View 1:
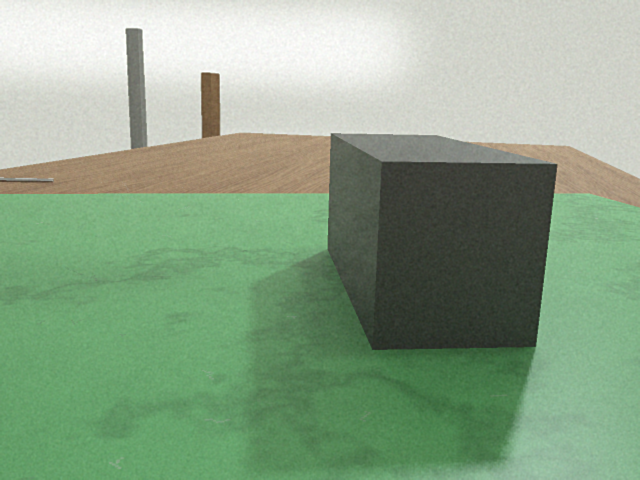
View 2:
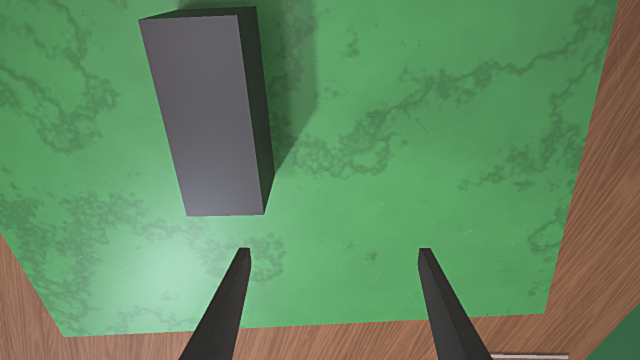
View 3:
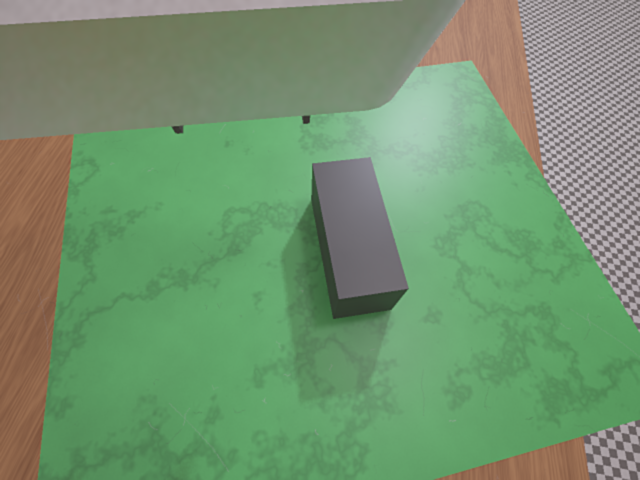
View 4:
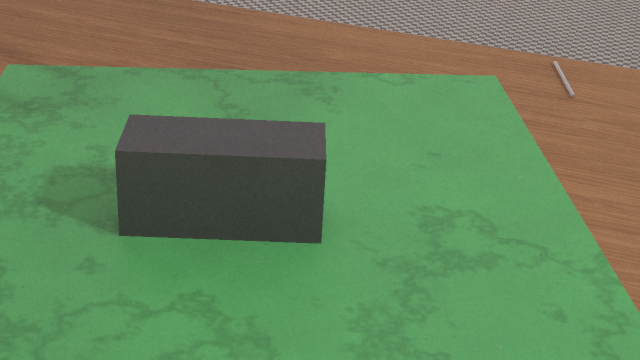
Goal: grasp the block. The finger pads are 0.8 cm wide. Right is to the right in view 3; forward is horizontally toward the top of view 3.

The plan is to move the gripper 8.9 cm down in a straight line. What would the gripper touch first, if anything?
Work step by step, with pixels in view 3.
Path of the gripper's tip: [243, 123] to [262, 214]
Height above the table: 13.7 cm to 4.8 cm
Nothing is in the way.
Answer: Nothing
